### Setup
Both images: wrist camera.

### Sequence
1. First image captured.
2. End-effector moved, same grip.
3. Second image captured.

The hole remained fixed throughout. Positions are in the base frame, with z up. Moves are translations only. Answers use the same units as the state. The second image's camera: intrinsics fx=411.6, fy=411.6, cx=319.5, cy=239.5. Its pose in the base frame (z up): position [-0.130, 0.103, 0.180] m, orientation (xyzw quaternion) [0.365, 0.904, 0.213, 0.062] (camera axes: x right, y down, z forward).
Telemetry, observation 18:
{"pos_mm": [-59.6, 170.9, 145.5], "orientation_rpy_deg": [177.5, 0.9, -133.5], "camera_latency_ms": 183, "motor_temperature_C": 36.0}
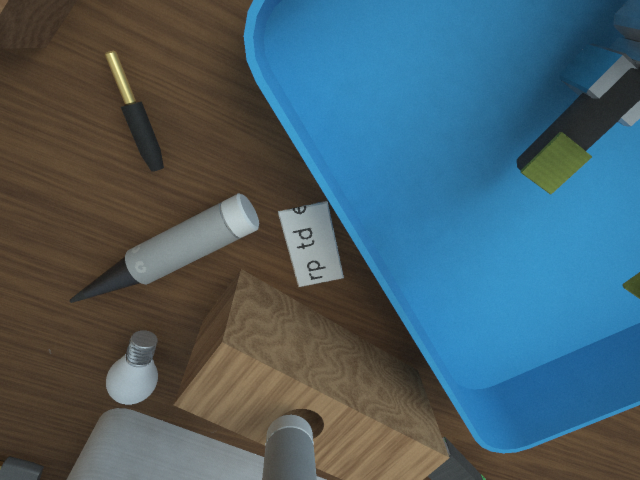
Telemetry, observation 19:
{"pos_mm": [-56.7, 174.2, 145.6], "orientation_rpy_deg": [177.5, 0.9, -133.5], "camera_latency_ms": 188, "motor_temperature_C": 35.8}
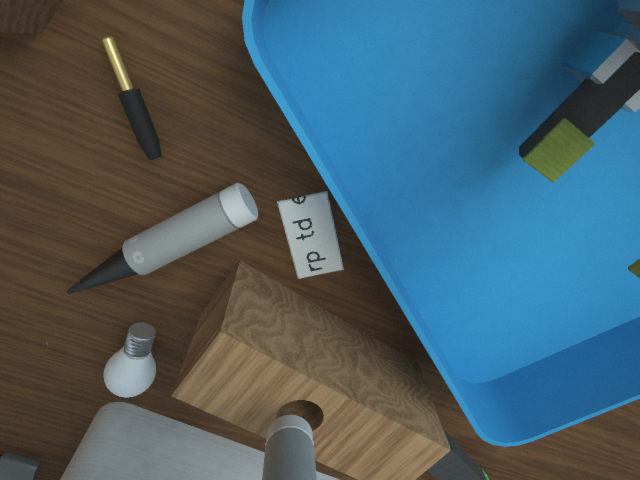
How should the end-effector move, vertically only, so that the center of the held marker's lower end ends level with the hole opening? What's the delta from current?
[0.0, 0.0, -9.6]
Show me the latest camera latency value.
188 ms
